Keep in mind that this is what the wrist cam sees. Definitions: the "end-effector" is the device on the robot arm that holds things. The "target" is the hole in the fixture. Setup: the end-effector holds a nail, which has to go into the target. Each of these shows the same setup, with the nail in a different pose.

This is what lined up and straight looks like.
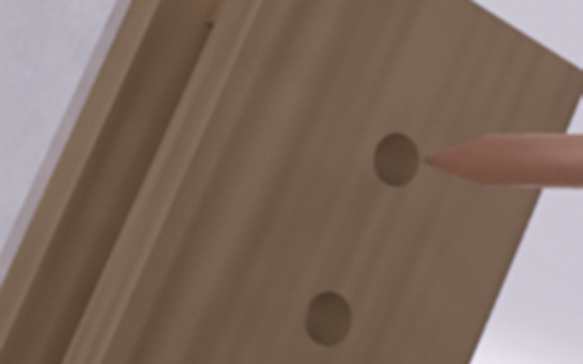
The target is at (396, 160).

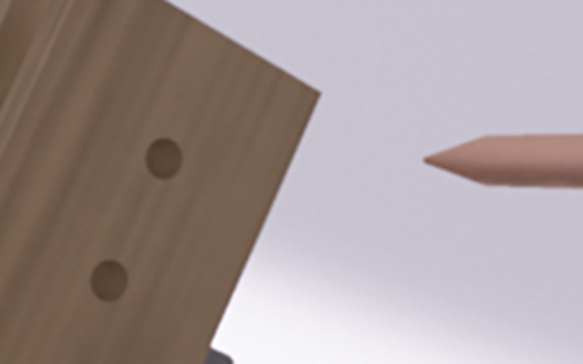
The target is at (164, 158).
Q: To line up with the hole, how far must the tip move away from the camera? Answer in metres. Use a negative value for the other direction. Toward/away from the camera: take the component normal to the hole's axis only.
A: 0.0000
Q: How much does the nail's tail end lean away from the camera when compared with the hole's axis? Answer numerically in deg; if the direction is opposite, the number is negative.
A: 0
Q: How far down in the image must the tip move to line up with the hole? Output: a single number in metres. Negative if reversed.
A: 0.0000
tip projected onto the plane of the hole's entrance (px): (164, 158)
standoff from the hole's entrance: 0.0233 m

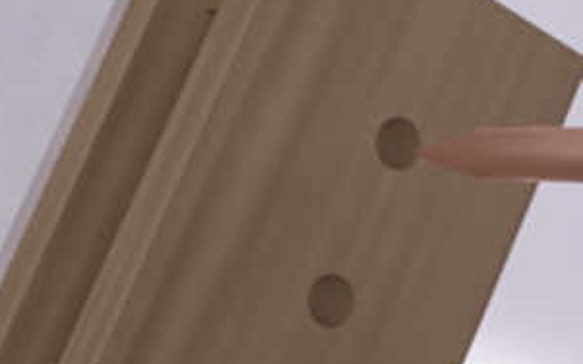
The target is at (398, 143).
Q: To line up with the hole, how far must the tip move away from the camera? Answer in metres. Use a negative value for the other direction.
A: 0.0012
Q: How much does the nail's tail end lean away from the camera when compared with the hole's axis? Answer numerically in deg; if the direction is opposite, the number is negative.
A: 0
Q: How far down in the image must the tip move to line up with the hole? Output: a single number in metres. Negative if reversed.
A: -0.0005
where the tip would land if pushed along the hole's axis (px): (381, 153)
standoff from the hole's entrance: 0.0027 m

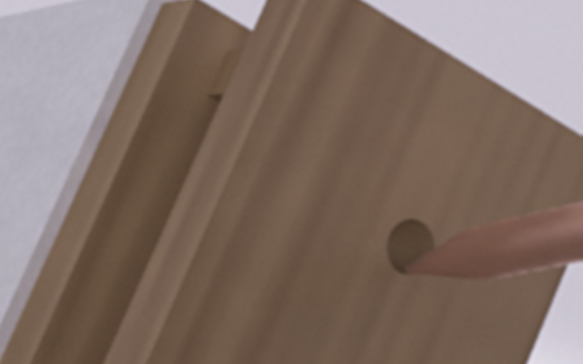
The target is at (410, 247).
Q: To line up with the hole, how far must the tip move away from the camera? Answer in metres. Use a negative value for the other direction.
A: 0.0002
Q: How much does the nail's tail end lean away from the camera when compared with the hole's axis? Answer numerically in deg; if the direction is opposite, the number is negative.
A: 5
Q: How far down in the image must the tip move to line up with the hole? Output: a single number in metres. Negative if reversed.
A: -0.0012
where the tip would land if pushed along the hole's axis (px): (405, 268)
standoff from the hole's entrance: 0.0002 m

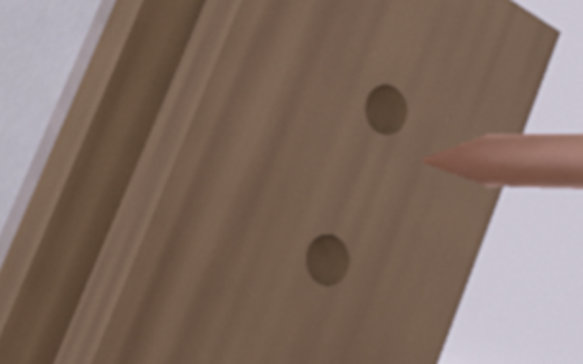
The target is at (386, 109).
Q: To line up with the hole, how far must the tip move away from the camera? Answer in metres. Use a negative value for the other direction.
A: 0.0030
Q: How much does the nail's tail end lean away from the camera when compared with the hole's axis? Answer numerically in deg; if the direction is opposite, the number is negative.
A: -2
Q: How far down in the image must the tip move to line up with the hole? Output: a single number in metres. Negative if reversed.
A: -0.0030
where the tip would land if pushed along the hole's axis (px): (348, 162)
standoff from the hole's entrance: 0.0054 m

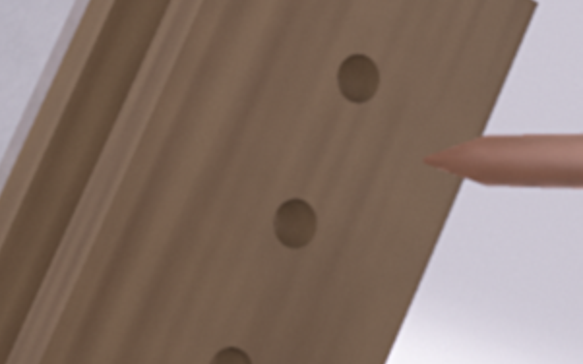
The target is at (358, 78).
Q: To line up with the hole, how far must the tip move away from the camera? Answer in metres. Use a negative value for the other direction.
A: 0.0028
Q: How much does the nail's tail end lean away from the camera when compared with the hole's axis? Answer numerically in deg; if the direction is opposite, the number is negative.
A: 0
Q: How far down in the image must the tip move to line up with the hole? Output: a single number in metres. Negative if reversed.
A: -0.0048
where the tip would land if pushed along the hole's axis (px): (321, 159)
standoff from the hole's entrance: 0.0077 m

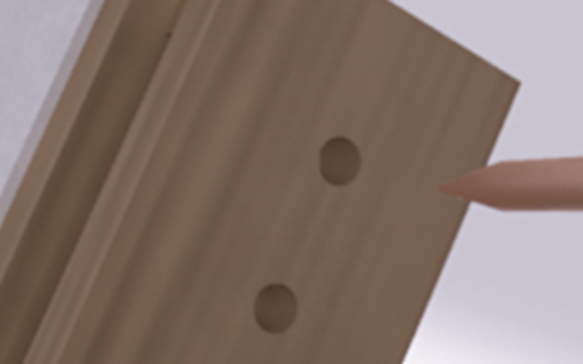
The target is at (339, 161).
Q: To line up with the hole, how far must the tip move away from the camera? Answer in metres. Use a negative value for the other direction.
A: 0.0001
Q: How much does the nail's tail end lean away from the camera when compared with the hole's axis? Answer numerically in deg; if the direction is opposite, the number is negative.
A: -1
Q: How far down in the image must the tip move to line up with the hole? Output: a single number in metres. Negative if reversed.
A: -0.0014
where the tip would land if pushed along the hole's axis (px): (338, 184)
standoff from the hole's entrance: 0.0076 m

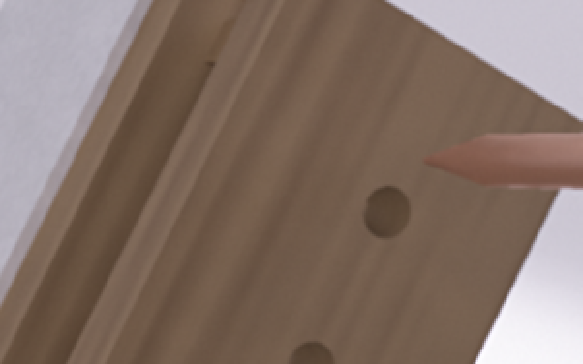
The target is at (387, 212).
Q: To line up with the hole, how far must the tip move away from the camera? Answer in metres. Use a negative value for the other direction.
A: 0.0003
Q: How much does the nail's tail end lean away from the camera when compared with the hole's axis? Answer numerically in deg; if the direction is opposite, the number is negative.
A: 2
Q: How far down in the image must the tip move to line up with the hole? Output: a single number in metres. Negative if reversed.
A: 0.0031
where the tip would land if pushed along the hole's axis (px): (389, 157)
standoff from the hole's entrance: 0.0026 m
